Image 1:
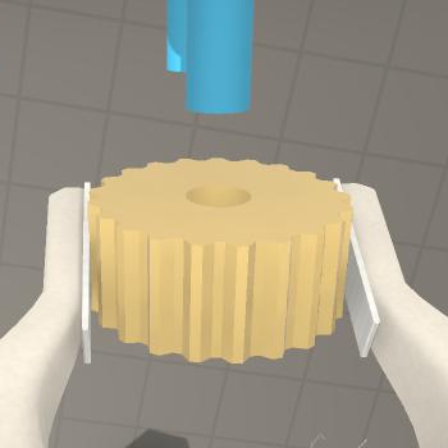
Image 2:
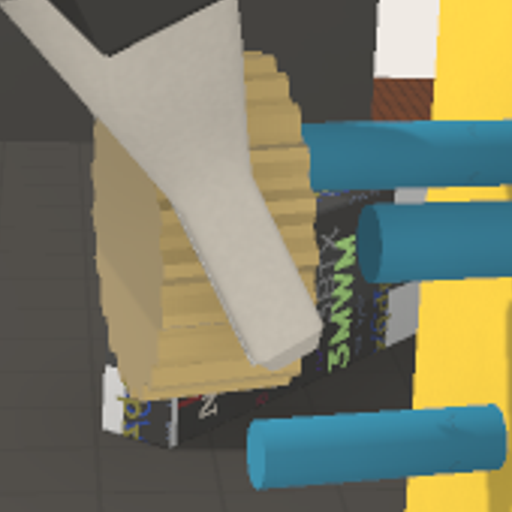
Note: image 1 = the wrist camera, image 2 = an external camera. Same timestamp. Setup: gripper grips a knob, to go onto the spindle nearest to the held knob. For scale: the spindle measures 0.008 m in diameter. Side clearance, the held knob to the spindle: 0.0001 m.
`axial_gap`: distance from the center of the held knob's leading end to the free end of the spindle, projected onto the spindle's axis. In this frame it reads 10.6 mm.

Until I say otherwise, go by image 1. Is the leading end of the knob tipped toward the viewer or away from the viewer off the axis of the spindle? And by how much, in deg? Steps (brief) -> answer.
Leading end at [218, 195]
10 mm back along its center line: [216, 267]
If it were straight, that would be at [216, 269]
The difference has a component of 1.5 px away from the viewer
At about 2.78 px/mm, that's 1.5 / 2.78 = 0.5 mm
Its tail end leans asin(0.5 / 10) = 3° that way, so its leading end points toward the viewer
Answer: 3° toward
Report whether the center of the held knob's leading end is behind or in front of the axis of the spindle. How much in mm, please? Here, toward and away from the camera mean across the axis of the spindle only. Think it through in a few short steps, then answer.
Image 1: leading end at [218, 195], spindle at [217, 107]
Image 2: leading end at [270, 216], spindle at [369, 243]
Let g be the gap along the axis, d the offset away from image 1's camera, and s the offset to the right in image 1
s ≈ 0.4 mm
In image 1 it looks 11.0 mm out along the axis: 0.98 g - 0.18 d = 11.0
In image 2 it looks -3.0 mm across the axis (down is positive): 0.99 d + 0.16 s = -3.0
Solving: g = 10.7 mm, d = -3.1 mm
Answer: 3.1 mm in front
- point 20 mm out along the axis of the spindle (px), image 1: [213, 256]
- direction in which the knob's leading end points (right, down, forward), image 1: [-0.01, -0.92, -0.39]
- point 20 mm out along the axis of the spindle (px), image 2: [176, 251]
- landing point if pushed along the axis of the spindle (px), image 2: [371, 213]
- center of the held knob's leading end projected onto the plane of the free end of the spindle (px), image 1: [220, 112]
